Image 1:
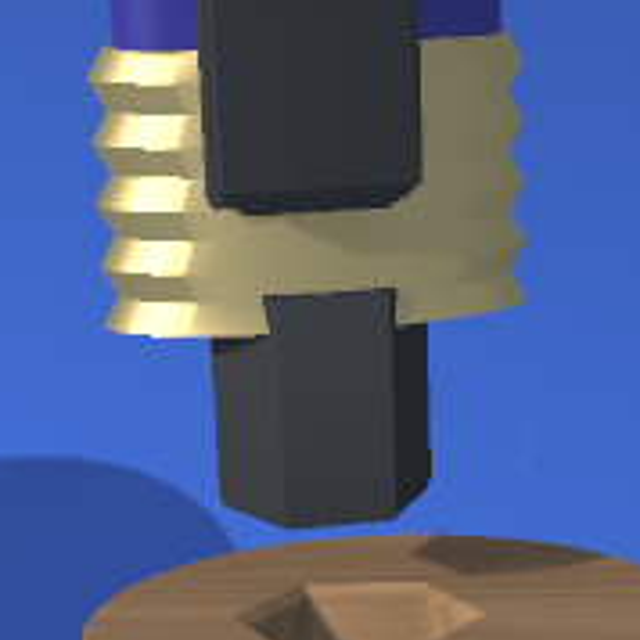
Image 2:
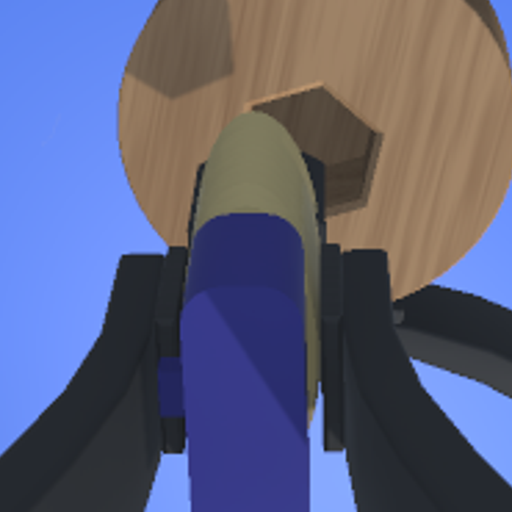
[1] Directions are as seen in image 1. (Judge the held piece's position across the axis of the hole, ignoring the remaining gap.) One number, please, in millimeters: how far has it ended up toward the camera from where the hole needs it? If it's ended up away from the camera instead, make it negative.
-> -5 mm
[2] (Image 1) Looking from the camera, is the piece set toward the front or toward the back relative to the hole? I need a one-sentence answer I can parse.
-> It is set toward the back.
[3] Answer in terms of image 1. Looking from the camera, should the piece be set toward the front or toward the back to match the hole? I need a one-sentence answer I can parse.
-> It should be set toward the front.
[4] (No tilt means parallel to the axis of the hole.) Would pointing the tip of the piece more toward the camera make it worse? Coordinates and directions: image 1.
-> No
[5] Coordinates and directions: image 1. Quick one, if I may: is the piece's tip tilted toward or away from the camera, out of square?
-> Away
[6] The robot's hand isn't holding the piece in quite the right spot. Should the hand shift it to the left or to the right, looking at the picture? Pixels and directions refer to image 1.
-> It should shift it to the right.
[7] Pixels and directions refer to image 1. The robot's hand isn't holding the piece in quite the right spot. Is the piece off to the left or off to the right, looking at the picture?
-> It's off to the left.
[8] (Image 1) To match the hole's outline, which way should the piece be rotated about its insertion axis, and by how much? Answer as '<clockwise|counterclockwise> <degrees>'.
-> clockwise 13.2
